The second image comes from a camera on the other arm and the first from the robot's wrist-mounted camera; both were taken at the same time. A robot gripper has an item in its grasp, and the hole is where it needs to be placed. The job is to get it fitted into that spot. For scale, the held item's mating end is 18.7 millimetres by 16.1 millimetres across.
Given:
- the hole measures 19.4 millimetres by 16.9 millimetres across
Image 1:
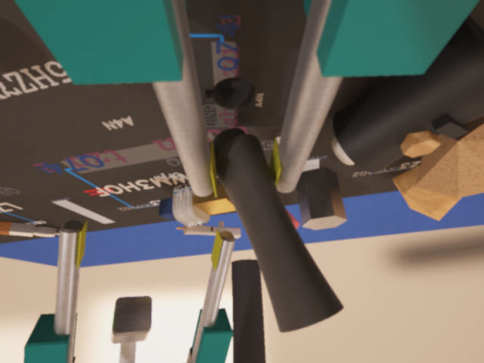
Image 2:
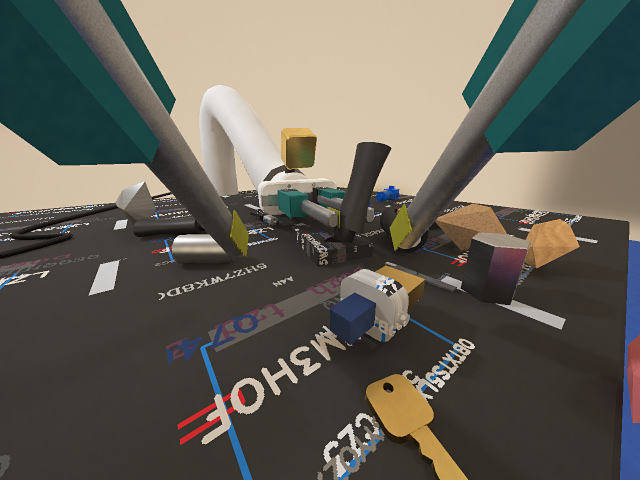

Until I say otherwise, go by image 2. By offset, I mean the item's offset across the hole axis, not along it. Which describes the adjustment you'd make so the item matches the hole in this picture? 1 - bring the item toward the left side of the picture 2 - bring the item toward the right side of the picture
1

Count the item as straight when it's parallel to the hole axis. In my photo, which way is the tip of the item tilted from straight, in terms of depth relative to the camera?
Toward the camera

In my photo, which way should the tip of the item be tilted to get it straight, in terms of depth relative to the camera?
Away from the camera

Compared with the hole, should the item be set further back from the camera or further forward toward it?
Further back

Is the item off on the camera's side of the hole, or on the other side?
the camera's side

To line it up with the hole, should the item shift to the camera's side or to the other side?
the other side

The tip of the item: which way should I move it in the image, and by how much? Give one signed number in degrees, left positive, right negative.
-16.6°

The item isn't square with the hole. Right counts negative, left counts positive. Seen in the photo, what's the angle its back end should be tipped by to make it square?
16.6°
